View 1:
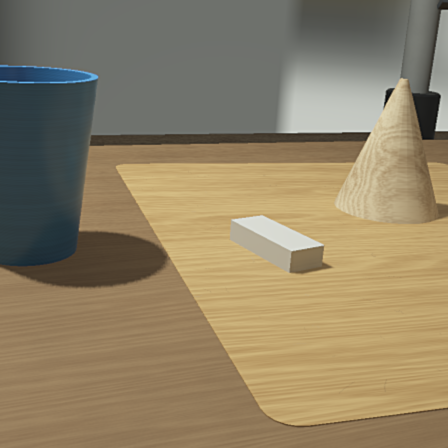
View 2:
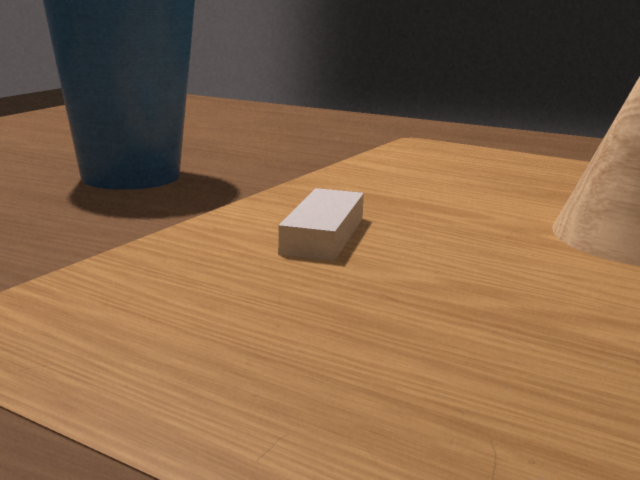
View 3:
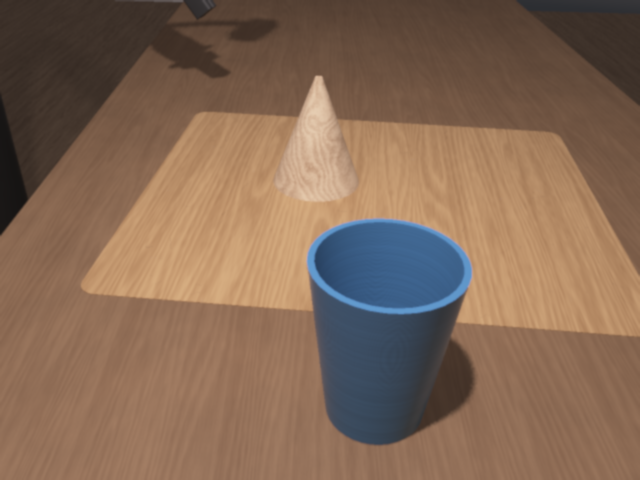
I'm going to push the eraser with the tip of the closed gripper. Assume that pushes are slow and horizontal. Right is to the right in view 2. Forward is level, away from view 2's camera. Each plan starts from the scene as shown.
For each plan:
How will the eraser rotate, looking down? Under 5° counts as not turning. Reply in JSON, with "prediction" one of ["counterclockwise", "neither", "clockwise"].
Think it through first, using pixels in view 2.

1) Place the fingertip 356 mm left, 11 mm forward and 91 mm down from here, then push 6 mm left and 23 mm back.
Center of mass: (323, 221)
Path: (345, 190) to (334, 203)
The line of the push goes through the center of mass.
That leaves almost no lever to turn it.
Answer: {"prediction": "neither"}

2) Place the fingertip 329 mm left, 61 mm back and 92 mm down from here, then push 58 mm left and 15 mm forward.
Center of mass: (323, 221)
Path: (418, 241) to (280, 226)
Looking along the push, its line passes 16 mm left of the center of mass.
Pushing on the left turns it clockwise.
Answer: {"prediction": "clockwise"}

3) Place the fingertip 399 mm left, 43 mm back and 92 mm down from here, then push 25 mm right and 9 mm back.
Center of mass: (323, 221)
Path: (252, 222) to (309, 230)
Looking along the push, its line passes 18 mm right of the center of mass.
Pushing on the right turns it counterclockwise.
Answer: {"prediction": "counterclockwise"}

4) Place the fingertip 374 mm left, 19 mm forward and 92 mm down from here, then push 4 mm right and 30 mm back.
Center of mass: (323, 221)
Path: (310, 187) to (318, 204)
The line of the push goes through the center of mass.
That leaves almost no lever to turn it.
Answer: {"prediction": "neither"}
